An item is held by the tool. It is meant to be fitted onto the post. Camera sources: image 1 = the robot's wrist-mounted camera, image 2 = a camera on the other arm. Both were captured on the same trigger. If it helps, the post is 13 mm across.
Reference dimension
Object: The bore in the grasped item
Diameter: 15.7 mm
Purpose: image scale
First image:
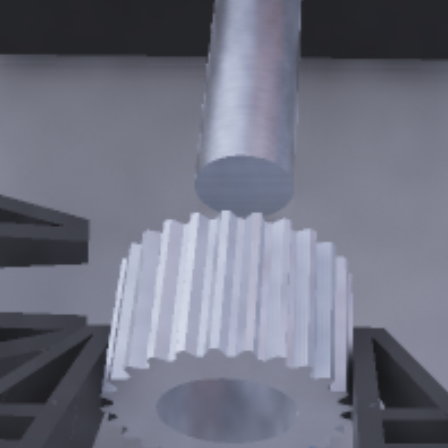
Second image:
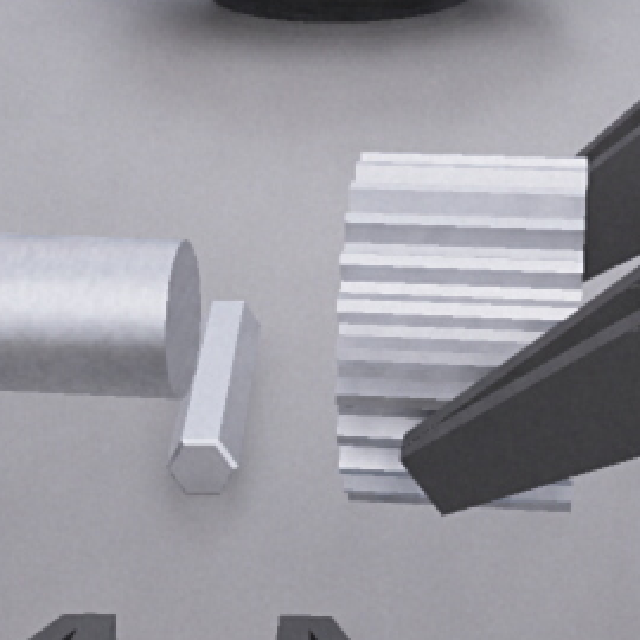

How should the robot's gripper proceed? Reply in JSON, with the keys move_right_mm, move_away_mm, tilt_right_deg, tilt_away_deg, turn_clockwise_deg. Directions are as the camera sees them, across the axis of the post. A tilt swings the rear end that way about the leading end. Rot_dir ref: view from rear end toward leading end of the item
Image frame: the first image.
{"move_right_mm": 0.0, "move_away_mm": 0.0, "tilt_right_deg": 0, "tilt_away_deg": 0, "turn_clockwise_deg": 0}
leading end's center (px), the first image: (237, 280)
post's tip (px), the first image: (244, 187)
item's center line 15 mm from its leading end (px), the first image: (229, 391)
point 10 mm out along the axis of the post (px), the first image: (239, 250)
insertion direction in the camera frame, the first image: [0.00, -0.78, 0.62]
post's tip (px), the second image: (183, 319)
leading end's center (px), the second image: (359, 326)
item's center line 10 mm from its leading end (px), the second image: (483, 332)
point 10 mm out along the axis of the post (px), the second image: (305, 324)
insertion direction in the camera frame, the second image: [-0.99, -0.05, 0.12]
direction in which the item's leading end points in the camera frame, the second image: [-0.99, -0.05, 0.12]
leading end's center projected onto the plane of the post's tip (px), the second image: (183, 319)
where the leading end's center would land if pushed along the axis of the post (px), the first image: (244, 187)
